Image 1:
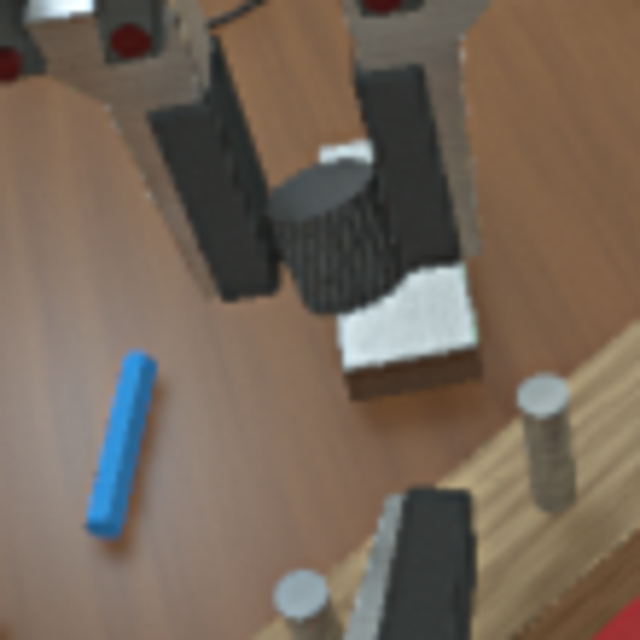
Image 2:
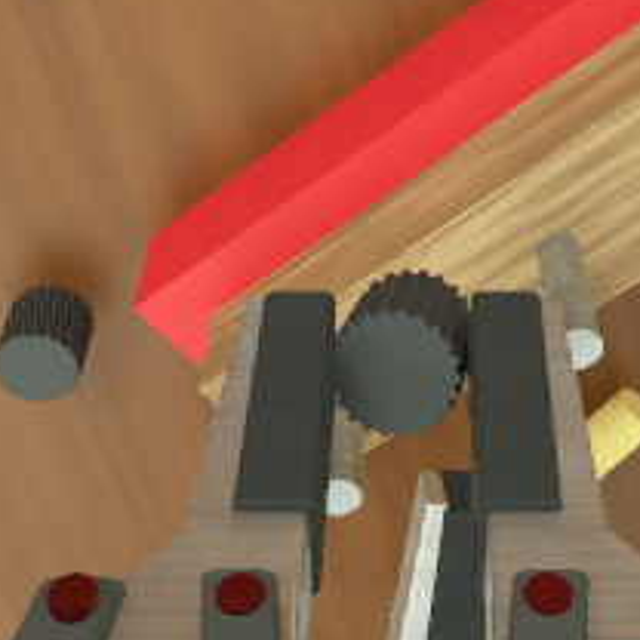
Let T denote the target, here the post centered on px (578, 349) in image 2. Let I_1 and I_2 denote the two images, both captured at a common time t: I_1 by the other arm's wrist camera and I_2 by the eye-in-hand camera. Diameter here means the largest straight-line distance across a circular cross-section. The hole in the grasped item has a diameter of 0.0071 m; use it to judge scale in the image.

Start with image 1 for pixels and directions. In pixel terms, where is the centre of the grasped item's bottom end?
(357, 283)
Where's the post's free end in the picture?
(543, 395)
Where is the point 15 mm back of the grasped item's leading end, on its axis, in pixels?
(318, 188)
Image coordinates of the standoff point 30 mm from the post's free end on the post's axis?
(527, 240)
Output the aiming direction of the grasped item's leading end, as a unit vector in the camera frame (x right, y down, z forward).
[0.24, 0.78, 0.57]
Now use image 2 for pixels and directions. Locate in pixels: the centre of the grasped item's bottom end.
(414, 328)
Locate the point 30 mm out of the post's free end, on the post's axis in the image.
(611, 505)
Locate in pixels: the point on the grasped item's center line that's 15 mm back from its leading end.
(393, 374)
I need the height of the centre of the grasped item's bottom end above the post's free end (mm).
12 mm
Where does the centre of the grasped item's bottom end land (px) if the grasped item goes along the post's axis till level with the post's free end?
(412, 272)
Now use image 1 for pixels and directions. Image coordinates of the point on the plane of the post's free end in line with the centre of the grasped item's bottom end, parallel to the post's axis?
(372, 341)
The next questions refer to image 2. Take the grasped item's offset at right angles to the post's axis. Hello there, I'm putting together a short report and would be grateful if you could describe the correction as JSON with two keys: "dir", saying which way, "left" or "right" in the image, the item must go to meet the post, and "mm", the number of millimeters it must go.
{"dir": "right", "mm": 21}
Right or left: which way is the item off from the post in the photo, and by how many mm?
Left, 21 mm
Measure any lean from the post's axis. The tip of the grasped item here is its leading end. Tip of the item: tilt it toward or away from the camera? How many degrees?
Toward, 18°
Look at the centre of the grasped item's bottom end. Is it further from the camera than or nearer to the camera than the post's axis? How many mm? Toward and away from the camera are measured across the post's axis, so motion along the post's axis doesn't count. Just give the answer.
Nearer, 16 mm
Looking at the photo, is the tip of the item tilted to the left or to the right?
To the right.
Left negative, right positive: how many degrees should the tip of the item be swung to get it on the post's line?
-9°
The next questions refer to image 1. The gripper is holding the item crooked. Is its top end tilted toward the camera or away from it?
away
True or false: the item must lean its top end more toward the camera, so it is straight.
True
